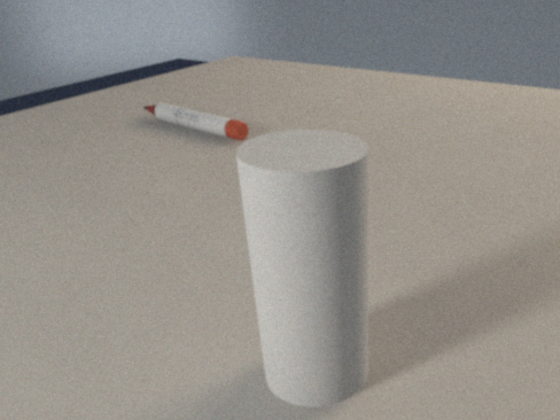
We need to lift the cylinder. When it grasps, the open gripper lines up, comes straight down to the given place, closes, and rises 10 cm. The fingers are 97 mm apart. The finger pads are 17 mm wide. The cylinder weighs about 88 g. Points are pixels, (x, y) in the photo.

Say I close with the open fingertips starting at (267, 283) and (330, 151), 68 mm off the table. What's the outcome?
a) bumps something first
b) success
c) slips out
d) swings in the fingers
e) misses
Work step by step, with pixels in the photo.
Way in: clear.
The fingers overlap it by 17 mm from their tips.
Width at the pads: 37 mm
Once gripped, the pads press on it head-on.
Weight: about 88 g
Center of mass: (310, 273), 0 mm horizontally from the middle of where it's gripped
The pads can hold that.
Answer: b
